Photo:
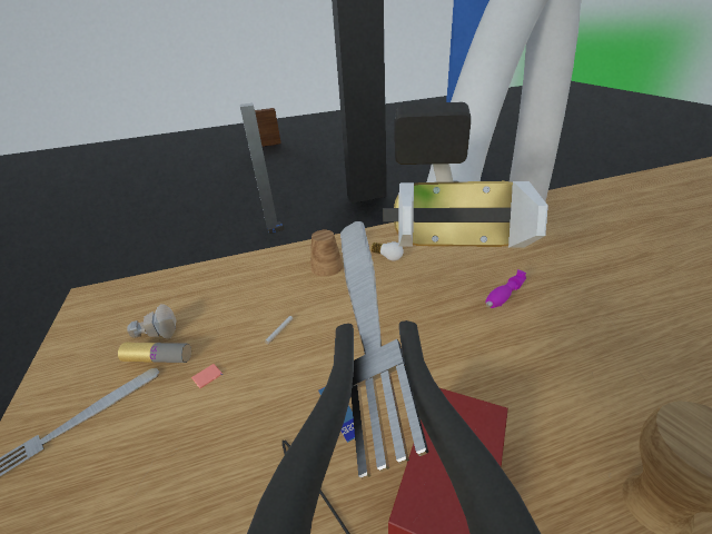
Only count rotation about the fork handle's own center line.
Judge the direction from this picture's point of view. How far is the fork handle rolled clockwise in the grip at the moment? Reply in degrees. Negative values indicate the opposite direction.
-26.7
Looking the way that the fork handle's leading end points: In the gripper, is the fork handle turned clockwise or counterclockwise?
Counterclockwise
